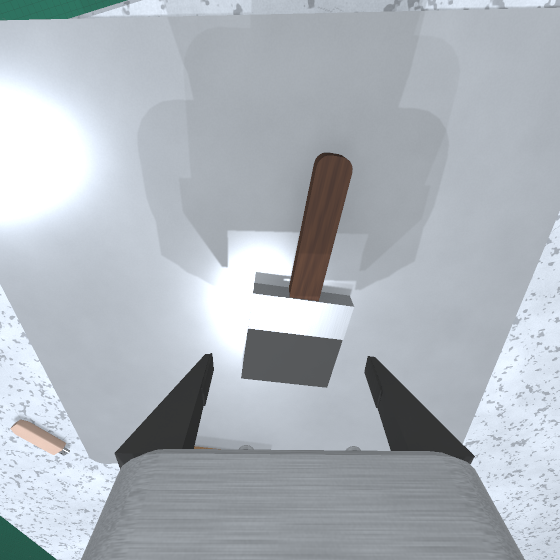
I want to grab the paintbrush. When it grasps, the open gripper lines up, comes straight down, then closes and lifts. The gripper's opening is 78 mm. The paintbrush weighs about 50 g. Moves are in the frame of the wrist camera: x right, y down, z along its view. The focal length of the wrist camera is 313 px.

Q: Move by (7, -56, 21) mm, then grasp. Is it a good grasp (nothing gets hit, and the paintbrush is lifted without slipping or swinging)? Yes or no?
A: Yes

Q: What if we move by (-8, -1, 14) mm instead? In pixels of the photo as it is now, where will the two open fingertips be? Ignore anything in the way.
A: (204, 352) and (345, 354)

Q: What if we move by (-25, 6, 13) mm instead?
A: (172, 365) and (313, 367)

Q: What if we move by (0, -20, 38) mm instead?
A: (226, 314) and (349, 316)
